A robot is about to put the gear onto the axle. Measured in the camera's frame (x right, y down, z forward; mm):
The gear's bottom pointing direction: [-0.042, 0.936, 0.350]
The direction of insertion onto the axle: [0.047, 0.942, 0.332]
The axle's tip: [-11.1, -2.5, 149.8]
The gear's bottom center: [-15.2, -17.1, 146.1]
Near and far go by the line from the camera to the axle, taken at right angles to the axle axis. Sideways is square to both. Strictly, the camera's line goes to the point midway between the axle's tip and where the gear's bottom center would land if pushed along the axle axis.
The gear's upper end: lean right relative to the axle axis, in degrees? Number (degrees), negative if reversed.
5
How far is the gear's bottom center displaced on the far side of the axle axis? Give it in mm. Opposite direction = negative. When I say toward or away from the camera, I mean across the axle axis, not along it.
1.7
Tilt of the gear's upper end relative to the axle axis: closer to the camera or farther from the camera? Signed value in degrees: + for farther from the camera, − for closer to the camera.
-2
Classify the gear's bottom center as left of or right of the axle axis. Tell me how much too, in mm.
3.2 mm left
